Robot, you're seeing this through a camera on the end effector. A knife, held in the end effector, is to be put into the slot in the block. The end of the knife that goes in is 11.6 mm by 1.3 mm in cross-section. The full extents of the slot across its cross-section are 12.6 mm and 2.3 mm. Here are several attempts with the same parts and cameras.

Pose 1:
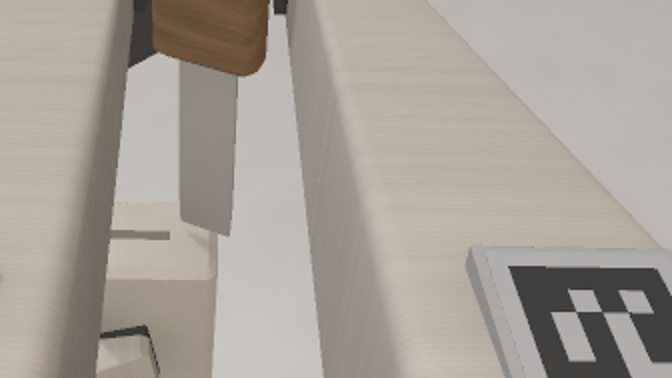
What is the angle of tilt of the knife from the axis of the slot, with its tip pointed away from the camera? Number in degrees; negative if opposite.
0
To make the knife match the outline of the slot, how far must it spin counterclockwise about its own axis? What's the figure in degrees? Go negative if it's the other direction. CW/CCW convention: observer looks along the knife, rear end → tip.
23
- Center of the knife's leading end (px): [205, 227]
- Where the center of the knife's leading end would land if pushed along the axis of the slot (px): [204, 235]
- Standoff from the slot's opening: 2.4 mm

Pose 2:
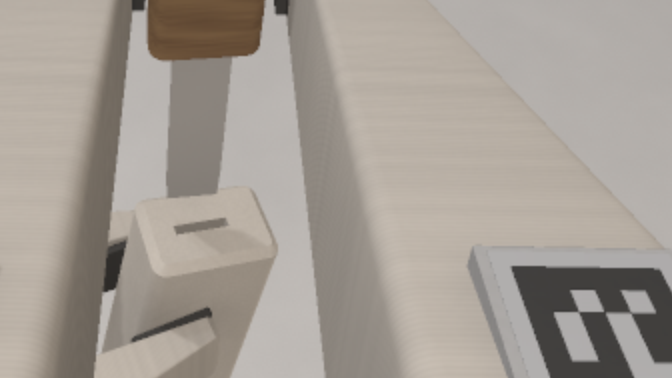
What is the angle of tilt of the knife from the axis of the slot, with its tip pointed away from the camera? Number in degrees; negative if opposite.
6
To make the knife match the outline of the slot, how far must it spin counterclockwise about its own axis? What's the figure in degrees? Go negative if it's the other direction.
10
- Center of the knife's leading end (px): [191, 195]
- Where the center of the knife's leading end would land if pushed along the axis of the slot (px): [186, 214]
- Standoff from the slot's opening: 6.6 mm
